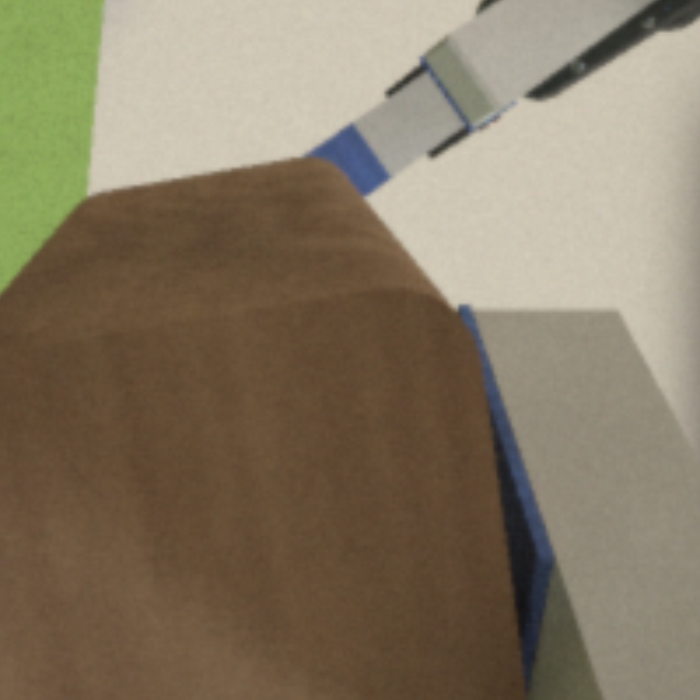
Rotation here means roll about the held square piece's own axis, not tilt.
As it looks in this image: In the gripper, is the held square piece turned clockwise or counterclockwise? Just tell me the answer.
counterclockwise
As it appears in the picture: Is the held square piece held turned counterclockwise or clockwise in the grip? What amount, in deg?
counterclockwise, 10°
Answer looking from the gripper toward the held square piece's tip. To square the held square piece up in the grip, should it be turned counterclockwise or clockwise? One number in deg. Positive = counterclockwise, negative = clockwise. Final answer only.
-10
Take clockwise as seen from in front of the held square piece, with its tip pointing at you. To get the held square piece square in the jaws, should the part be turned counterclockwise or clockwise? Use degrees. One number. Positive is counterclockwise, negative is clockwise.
10
